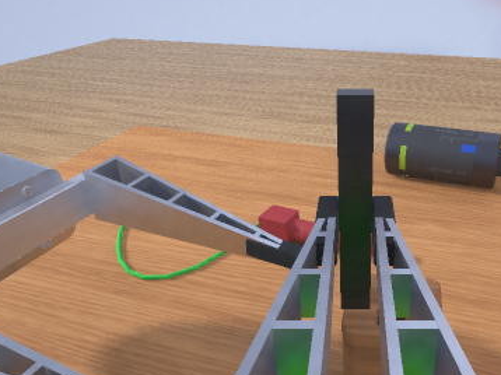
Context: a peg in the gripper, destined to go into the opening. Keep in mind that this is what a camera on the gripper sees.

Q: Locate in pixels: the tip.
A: (355, 301)
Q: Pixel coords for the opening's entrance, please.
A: (391, 317)
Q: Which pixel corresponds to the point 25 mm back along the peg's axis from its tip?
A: (355, 251)
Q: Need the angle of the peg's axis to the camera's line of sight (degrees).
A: 50
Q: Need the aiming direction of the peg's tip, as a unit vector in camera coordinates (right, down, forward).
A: [0.00, 0.87, 0.49]
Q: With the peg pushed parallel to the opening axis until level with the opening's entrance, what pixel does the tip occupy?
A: (355, 318)
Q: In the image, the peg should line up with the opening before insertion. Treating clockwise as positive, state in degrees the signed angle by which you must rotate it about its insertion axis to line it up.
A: +7°
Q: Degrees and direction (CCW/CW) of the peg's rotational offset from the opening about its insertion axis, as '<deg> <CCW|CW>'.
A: 7 CCW
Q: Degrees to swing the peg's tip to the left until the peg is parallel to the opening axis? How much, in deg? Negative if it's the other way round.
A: -1
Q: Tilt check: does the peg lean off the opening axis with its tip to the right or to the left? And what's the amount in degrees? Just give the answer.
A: 1° left
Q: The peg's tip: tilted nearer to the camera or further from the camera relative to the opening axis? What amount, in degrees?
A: 2° nearer
